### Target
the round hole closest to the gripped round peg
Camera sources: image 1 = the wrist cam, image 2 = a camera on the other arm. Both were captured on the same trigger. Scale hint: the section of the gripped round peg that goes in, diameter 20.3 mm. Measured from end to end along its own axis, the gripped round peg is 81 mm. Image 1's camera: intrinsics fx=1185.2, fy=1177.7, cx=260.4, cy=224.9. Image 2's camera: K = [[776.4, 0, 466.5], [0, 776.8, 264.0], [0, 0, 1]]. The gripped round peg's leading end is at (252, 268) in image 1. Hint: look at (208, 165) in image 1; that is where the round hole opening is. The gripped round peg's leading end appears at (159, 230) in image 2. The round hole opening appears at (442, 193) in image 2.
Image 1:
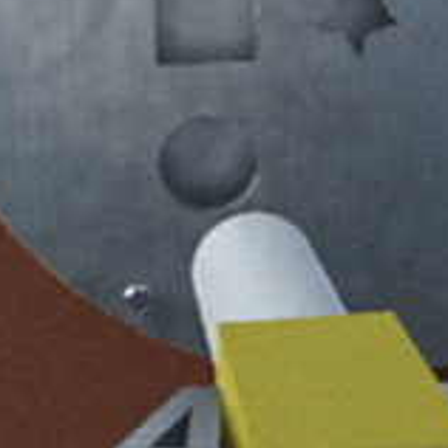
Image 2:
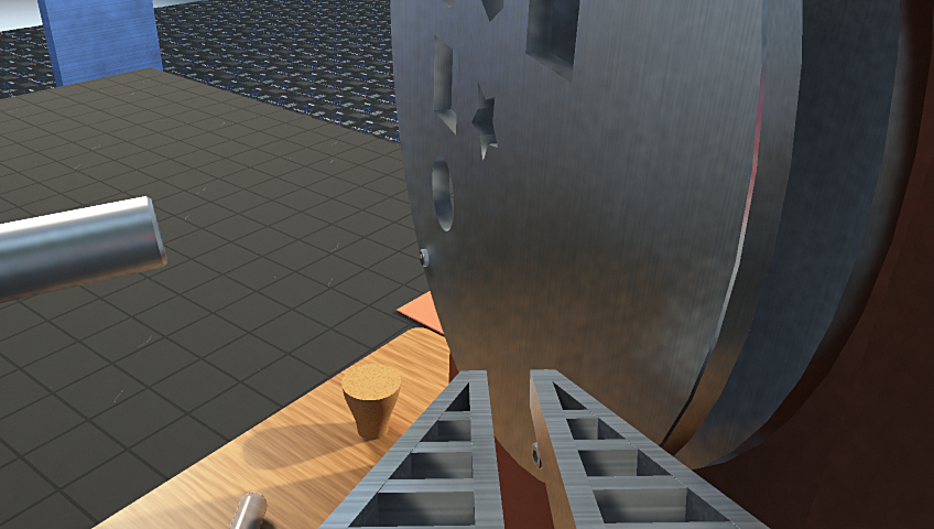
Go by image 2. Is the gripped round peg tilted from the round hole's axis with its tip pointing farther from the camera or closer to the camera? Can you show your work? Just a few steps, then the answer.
Tip at (159, 230)
30 mm back along its center line: (42, 255)
If it were straight, that would be at (41, 243)
The difference has a component of 1.4 px closer to the camera
At about 0.84 px/mm, that's 1.4 / 0.84 = 1.7 mm
Its back end leans asin(1.7 / 30) = 3° that way, so its tip points farther from the camera
Answer: farther

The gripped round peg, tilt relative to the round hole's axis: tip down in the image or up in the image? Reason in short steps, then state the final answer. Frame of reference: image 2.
Tip at (159, 230)
30 mm back along its center line: (42, 255)
If it were straight, that would be at (41, 243)
The difference has a component of 12.0 px down in the image
At about 3.74 px/mm, that's 12.0 / 3.74 = 3.2 mm
Its back end leans asin(3.2 / 30) = 6° that way, so its tip points up in the image
Answer: up

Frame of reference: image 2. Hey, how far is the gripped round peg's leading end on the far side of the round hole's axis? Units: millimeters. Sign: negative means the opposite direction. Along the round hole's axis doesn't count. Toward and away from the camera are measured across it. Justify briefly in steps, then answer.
Tip at (159, 230), round hole at (442, 193)
Gap along the axis ≈ 84.8 mm
Pushed straight in, it lands at (448, 201)
Its miss has a component of 5.0 px closer to the camera
Scale that way ≈ 0.87 px/mm
Offset = 5.0 / 0.87 = 5.7 mm
Answer: -5.7

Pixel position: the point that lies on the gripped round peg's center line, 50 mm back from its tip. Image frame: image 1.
(308, 407)

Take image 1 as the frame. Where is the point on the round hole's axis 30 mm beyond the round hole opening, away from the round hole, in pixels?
(210, 194)

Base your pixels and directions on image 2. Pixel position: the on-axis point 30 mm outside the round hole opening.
(349, 203)

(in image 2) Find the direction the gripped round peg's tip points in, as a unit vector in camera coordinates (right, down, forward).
[0.91, -0.23, 0.33]

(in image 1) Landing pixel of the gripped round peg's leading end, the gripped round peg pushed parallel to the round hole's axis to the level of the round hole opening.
(235, 164)
